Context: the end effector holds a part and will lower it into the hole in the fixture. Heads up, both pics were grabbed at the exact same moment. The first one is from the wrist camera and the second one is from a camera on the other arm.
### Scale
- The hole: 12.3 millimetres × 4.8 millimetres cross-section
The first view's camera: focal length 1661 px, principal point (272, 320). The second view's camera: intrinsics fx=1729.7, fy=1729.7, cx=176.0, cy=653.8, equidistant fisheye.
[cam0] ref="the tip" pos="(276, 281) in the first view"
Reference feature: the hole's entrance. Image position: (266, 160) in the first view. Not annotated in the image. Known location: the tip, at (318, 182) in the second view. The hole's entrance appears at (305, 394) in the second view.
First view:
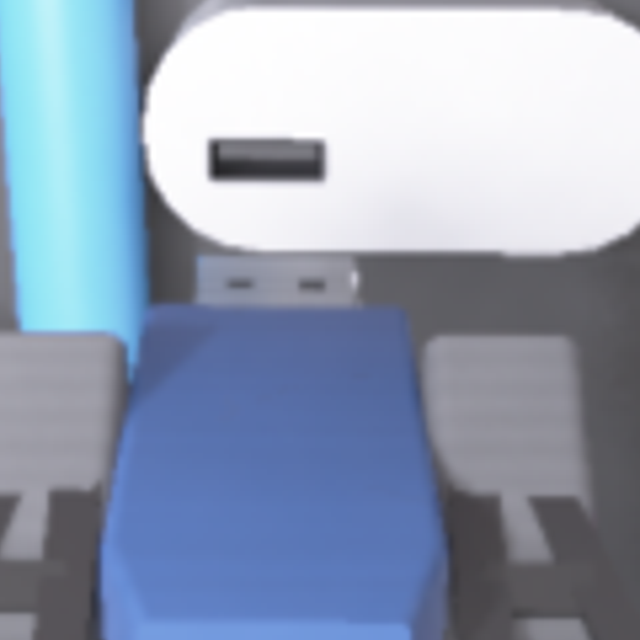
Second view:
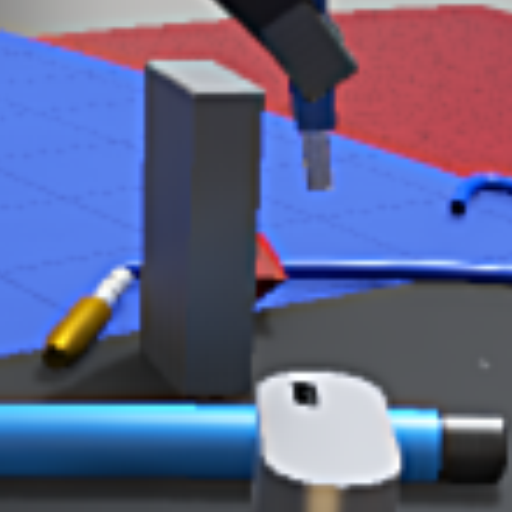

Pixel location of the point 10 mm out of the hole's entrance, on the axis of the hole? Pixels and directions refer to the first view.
(264, 182)

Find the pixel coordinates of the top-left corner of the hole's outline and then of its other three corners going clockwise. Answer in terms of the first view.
(206, 136), (327, 137), (326, 184), (206, 183)

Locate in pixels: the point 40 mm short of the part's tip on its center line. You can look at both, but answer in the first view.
(274, 570)

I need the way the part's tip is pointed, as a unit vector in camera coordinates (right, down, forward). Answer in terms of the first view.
[0.01, -0.42, 0.91]

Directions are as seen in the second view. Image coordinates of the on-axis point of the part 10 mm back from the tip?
(314, 130)

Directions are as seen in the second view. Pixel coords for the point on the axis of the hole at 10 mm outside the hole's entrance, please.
(308, 346)

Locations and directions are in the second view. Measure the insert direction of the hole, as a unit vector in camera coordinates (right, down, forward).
[-0.03, 0.86, 0.51]

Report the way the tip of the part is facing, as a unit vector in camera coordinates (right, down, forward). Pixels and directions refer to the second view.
[0.10, 0.85, 0.51]

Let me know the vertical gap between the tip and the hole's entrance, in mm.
43.0 mm

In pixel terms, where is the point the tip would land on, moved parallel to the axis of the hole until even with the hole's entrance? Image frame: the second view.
(305, 397)

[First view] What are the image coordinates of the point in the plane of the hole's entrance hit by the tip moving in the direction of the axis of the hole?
(281, 162)

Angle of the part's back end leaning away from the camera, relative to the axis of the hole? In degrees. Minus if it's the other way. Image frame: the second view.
-1

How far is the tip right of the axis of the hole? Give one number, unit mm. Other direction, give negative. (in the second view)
-0.1

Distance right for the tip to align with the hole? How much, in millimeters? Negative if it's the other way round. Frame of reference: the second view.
0.1

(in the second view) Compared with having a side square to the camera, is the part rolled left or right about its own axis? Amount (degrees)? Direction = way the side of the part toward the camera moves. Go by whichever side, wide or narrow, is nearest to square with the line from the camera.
Hard to tell from this view: somewhere between 14° left and 20° right. I'd look again from closer, or from another side.

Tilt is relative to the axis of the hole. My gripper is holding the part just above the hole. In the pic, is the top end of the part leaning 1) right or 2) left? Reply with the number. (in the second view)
2

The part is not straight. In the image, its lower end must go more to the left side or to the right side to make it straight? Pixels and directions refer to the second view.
left

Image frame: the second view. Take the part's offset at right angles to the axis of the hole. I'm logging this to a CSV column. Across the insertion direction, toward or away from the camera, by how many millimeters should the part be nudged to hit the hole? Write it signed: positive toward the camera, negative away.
-1.6
